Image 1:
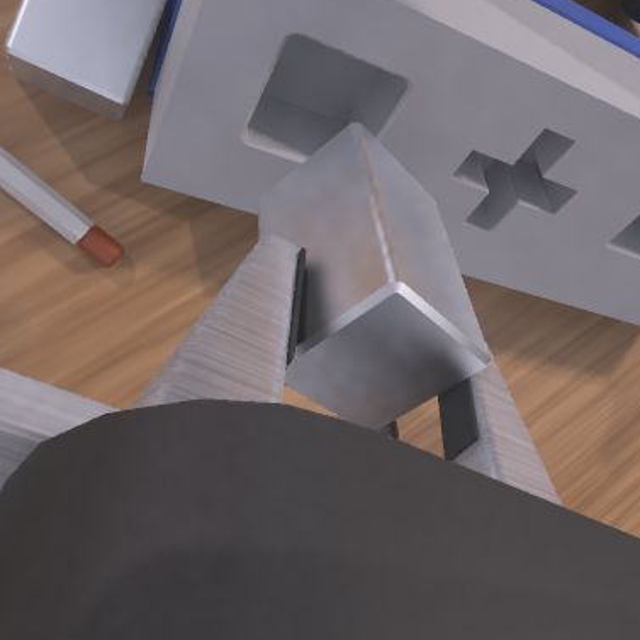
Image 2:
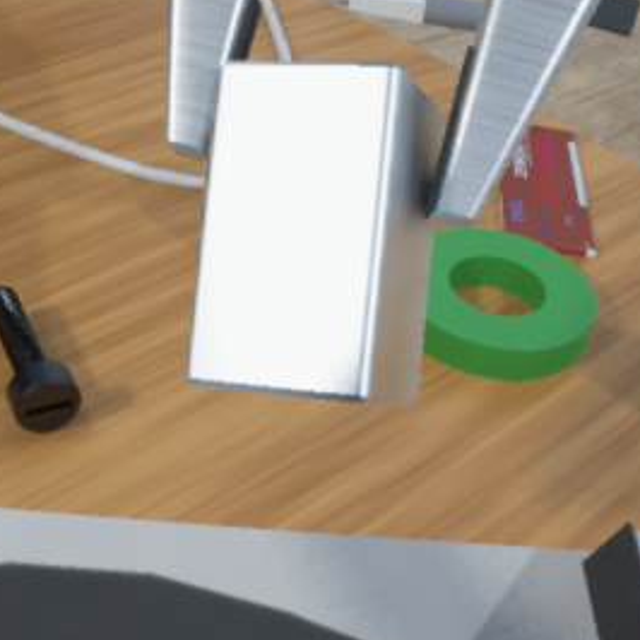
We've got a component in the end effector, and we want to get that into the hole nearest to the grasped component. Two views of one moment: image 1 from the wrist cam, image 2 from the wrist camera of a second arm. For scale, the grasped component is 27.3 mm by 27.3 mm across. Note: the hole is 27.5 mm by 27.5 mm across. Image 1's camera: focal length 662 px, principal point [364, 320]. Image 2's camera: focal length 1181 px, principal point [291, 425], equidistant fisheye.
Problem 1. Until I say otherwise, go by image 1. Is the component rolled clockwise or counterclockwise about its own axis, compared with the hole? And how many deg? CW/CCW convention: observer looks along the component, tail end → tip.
24° clockwise

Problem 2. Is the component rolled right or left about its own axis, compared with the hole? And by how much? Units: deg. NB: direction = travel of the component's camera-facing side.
24° right

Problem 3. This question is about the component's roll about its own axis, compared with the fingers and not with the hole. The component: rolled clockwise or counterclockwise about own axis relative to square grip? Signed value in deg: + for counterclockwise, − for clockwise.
-18

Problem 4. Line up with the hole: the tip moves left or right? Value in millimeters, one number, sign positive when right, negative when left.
-2.6

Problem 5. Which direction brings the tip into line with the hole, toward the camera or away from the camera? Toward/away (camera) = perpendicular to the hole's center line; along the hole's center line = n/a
Toward

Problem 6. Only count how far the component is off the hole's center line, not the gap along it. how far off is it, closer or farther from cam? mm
farther, 7.5 mm

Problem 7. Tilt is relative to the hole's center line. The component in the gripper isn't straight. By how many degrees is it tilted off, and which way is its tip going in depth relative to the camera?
7°, tip away from the camera

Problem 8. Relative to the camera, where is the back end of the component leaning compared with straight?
Toward the camera

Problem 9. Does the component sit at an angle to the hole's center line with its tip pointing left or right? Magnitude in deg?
3° left

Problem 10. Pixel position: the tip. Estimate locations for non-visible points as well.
[347, 200]

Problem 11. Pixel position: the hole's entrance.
[325, 112]

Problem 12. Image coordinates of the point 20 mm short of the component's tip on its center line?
[360, 263]

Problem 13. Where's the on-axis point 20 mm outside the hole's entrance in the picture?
[331, 175]

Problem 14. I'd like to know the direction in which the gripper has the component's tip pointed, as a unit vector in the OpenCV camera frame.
[-0.14, -0.72, 0.68]

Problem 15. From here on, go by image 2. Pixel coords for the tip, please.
[304, 396]

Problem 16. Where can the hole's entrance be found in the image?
[340, 535]

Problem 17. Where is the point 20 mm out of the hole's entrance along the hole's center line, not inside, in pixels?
[350, 392]

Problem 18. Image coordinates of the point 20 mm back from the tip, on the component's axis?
[318, 258]

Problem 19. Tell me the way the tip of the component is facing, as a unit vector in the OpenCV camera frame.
[-0.10, 0.99, 0.04]

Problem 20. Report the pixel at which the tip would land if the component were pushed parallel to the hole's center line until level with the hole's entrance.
[294, 531]

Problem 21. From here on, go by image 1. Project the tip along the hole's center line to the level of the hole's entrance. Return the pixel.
[340, 139]
